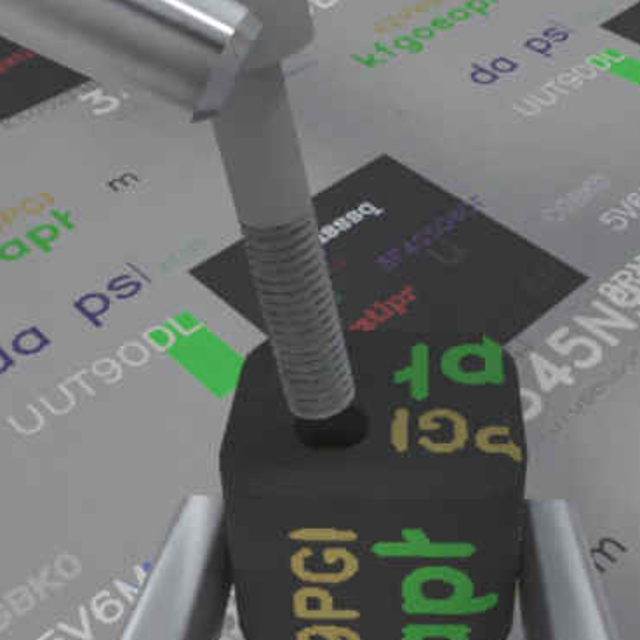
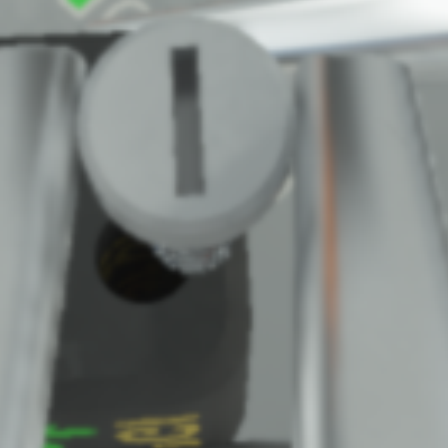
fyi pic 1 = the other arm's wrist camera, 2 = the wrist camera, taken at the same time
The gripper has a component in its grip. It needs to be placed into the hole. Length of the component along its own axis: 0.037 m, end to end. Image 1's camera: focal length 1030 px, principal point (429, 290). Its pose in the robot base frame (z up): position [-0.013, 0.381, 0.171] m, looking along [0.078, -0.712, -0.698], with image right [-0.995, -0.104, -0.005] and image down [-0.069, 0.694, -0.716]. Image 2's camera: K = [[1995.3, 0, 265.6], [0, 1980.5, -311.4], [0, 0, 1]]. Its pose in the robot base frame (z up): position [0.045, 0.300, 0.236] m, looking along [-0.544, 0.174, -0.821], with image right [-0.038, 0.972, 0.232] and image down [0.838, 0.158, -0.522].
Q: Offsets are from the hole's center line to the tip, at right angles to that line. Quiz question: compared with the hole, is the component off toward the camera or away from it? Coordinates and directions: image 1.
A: Toward it
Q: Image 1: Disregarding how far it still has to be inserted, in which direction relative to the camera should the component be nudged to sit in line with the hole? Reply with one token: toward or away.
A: away
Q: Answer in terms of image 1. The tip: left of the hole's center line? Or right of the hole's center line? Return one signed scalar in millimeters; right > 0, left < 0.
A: -0.7
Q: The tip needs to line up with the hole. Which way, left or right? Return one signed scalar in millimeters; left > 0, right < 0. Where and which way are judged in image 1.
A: -0.7
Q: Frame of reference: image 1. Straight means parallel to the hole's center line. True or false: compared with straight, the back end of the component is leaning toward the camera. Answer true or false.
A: false
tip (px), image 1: (321, 398)
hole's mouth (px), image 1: (331, 425)
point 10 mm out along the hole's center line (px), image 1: (327, 336)
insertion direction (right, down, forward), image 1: [-0.02, 0.85, 0.53]
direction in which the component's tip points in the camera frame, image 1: [0.14, 0.84, 0.52]
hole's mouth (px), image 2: (144, 254)
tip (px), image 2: (193, 230)
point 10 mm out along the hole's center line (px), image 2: (140, 209)
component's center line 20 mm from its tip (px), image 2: (190, 178)
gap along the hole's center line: 5.9 mm
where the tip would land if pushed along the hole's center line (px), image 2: (194, 256)
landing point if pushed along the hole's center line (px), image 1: (324, 451)
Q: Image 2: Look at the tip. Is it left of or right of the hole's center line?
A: right
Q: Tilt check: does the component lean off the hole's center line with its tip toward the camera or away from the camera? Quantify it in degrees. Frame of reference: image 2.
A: 9° away
